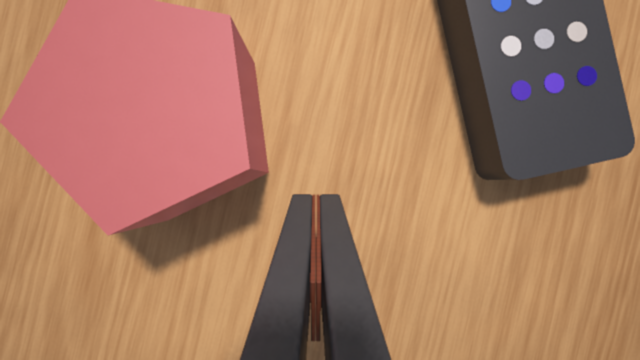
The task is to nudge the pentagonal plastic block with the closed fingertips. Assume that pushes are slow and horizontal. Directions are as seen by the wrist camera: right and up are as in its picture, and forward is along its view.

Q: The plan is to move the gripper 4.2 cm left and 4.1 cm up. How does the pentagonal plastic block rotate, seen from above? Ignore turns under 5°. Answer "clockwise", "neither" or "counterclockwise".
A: counterclockwise
